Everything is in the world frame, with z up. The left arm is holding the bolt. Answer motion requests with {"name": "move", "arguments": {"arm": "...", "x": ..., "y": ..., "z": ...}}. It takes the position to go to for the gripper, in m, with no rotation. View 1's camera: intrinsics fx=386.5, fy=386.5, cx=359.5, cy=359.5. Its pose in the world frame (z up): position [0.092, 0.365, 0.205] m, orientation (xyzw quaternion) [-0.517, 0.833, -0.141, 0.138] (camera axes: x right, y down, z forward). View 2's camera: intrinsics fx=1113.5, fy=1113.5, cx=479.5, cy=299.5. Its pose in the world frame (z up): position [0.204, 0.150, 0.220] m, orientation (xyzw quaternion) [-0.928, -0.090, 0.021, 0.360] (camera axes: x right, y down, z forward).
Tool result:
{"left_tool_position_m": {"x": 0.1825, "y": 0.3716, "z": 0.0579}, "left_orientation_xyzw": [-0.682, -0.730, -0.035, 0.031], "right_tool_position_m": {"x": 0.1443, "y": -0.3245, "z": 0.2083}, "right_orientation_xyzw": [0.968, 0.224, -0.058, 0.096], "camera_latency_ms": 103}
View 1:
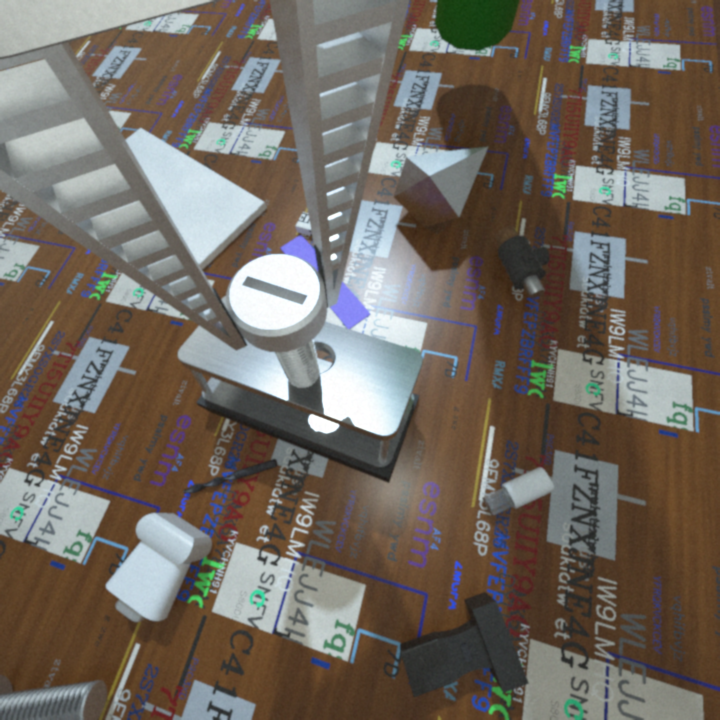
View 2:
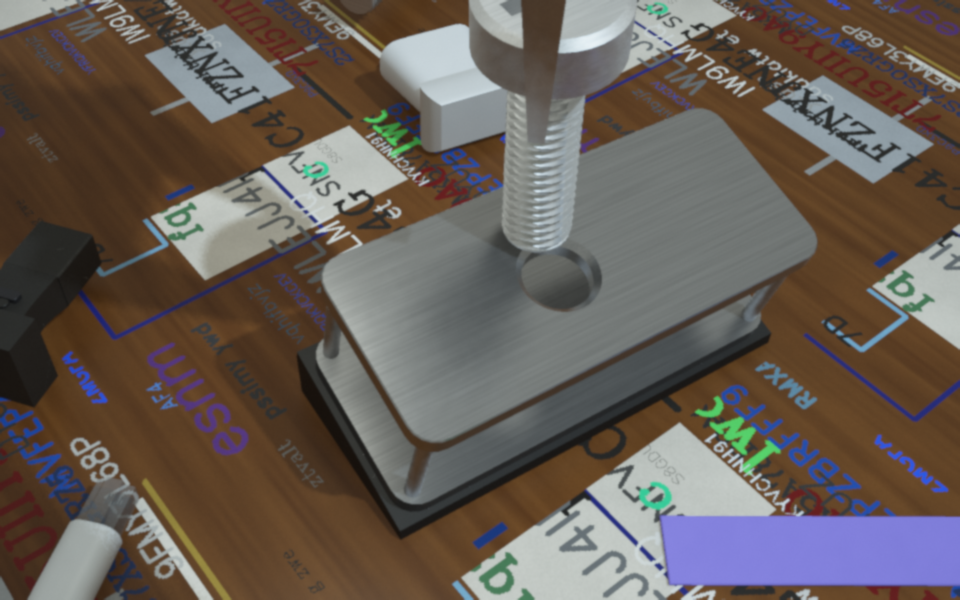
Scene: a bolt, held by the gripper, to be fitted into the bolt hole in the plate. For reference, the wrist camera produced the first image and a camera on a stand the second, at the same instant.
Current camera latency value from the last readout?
103 ms

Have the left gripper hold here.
{"name": "move", "arguments": {"arm": "left", "x": 0.1825, "y": 0.3716, "z": 0.0579}}

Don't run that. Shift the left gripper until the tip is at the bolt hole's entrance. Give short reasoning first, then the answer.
Now at {"x": 0.1825, "y": 0.3716, "z": 0.0579}
Move by {"x": 0.0083, "y": -0.0097, "z": -0.0071}
x: 0.1825 + 0.0083 = 0.1908
y: 0.3716 - 0.0097 = 0.3619
z: 0.0579 - 0.0071 = 0.0508
Final answer: {"name": "move", "arguments": {"arm": "left", "x": 0.1908, "y": 0.3619, "z": 0.0508}}
